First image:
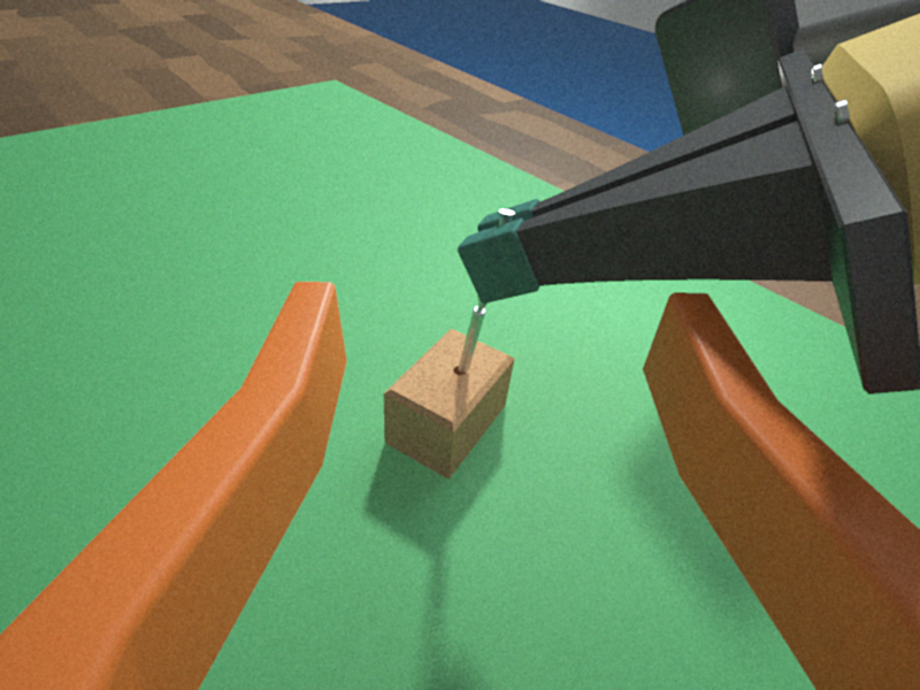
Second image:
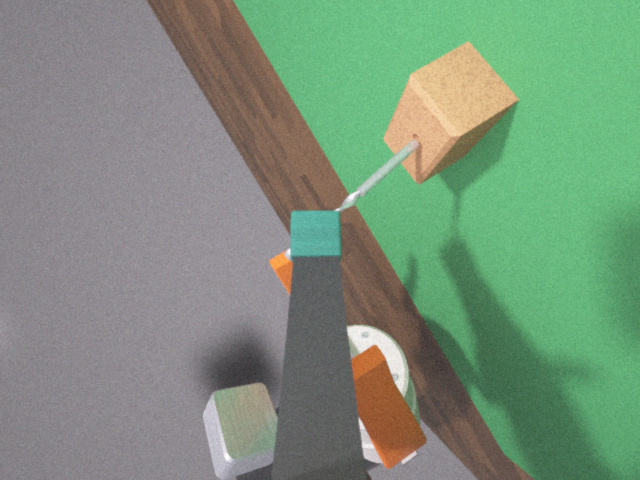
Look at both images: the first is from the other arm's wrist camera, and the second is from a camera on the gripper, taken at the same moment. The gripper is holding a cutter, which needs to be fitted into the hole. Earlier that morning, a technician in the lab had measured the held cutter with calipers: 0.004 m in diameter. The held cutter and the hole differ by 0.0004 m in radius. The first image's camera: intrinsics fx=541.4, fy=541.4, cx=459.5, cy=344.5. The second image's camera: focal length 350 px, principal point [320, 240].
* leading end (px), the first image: [463, 368]
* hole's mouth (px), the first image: [459, 370]
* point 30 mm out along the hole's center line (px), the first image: [467, 301]
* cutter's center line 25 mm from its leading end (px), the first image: [476, 320]
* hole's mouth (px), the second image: [416, 139]
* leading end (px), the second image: [416, 142]
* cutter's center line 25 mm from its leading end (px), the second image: [368, 184]
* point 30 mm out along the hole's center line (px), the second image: [353, 178]
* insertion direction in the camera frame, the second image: [0.83, -0.53, 0.17]
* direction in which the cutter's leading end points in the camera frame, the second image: [0.74, -0.66, 0.11]
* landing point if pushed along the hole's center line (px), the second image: [418, 141]
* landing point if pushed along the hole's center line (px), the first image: [463, 371]
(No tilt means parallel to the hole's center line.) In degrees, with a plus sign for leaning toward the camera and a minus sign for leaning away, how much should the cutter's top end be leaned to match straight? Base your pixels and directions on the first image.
-8.4°
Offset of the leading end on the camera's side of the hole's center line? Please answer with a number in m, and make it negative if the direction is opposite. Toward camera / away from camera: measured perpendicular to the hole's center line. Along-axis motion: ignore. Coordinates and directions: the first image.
0.0001
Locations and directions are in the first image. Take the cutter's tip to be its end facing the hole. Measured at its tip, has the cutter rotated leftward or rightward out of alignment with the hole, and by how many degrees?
Leftward, 5.3°
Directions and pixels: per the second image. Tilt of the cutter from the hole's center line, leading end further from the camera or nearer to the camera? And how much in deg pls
2.6° nearer
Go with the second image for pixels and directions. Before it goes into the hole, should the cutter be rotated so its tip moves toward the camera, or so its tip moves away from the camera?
It should be rotated so its tip moves away from the camera.
